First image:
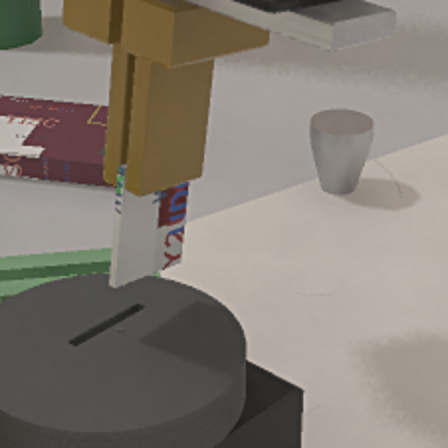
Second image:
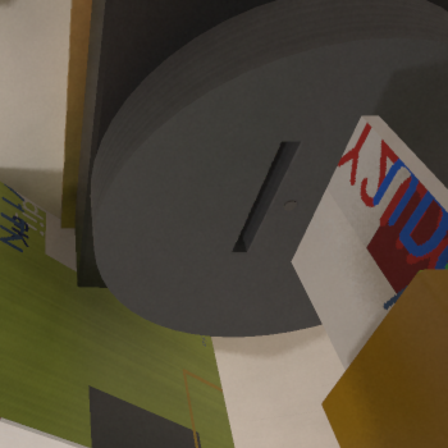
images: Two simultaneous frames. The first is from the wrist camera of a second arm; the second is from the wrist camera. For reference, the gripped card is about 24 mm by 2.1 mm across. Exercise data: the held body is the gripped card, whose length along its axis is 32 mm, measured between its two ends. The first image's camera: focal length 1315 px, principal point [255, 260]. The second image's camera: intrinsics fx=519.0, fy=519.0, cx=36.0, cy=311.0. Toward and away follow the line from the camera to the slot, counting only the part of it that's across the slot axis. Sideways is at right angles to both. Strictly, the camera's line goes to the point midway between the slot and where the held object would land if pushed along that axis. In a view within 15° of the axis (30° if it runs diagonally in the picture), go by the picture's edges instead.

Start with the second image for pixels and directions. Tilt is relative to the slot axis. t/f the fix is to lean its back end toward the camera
false

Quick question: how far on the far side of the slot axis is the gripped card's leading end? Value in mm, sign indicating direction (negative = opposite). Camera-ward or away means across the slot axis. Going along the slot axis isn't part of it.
-8

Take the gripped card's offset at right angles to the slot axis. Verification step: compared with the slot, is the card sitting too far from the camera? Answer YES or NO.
NO

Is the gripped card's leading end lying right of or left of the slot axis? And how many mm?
right, 9 mm

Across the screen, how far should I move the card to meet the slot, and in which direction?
9 mm to the left

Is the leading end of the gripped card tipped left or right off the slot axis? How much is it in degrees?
left, 5°

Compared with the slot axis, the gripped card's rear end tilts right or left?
right
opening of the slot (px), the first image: [107, 323]
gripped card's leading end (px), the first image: [145, 274]
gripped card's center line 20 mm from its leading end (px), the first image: [152, 202]
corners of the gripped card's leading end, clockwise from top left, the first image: [109, 285], [175, 260], [180, 263], [114, 288]
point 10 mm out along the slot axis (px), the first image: [106, 290]
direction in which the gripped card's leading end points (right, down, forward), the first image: [-0.12, 0.90, 0.42]
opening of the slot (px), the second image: [262, 204]
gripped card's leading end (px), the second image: [329, 196]
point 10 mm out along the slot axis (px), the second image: [277, 248]
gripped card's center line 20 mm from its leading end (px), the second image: [396, 299]
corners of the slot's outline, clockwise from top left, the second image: [282, 142], [301, 142], [247, 253], [232, 253]
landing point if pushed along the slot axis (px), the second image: [307, 148]
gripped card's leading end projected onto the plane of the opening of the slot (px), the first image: [146, 309]

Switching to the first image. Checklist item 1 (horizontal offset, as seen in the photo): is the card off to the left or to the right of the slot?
Right

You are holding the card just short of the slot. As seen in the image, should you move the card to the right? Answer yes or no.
No
